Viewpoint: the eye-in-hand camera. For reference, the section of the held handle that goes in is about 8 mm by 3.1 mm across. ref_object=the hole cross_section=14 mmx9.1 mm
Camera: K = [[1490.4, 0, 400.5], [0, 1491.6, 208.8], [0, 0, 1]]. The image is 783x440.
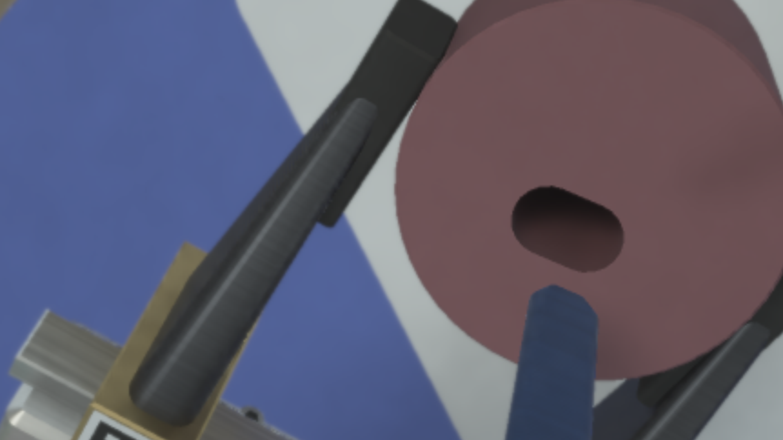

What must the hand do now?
It's lined up and straight, so guide it straight in.

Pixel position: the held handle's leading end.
(565,297)

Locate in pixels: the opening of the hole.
(567,229)

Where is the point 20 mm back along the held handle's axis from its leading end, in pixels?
(556,377)

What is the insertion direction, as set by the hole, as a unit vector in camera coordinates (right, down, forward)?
[0.14, -0.34, 0.93]

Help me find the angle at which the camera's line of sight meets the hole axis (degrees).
21

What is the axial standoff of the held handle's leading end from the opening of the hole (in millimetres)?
16.7

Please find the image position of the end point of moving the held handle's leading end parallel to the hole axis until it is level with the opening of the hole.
(571,243)

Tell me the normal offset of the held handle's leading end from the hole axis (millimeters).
1.9
